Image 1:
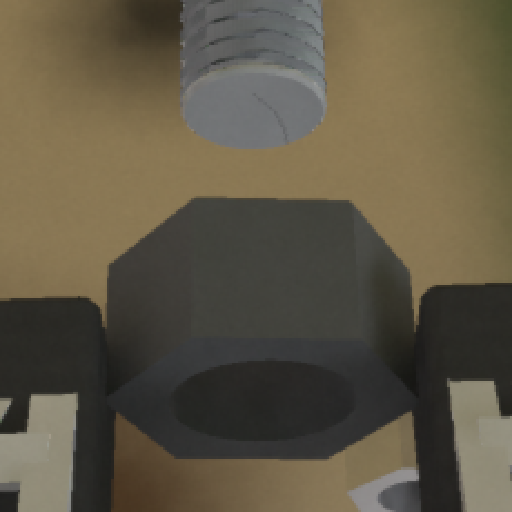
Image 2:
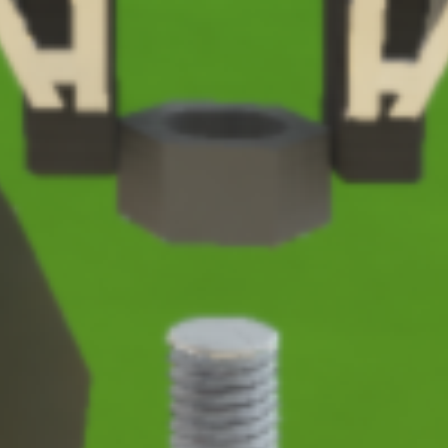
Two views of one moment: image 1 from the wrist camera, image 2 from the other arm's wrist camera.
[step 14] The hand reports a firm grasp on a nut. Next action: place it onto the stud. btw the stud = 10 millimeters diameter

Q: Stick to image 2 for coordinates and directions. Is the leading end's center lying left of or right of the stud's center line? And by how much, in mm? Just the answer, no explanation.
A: right, 0.2 mm

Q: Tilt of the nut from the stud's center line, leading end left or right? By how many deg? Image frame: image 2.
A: left, 0.4 degrees

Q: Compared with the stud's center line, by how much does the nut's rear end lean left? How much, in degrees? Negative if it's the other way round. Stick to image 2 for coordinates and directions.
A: -0.4

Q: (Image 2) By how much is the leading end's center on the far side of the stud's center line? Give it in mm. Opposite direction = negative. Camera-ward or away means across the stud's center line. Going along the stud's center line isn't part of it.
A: -0.4

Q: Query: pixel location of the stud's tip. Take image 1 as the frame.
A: (253, 112)

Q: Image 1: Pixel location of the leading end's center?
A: (259, 263)

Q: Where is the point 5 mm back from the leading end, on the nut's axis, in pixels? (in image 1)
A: (262, 342)

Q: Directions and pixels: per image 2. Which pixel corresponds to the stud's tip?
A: (223, 332)

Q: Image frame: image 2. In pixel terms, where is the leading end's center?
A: (224, 220)

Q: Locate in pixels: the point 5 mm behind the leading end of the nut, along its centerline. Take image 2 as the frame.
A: (224, 164)

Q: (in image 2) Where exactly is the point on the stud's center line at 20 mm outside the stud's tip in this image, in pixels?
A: (220, 109)

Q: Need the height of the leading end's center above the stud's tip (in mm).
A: 10.4 mm

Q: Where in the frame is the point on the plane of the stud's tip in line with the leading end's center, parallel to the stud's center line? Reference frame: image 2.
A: (225, 334)

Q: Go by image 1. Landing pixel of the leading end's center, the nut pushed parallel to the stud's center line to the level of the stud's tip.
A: (256, 115)

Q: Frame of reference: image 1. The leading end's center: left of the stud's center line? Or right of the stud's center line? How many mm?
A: right, 0.2 mm
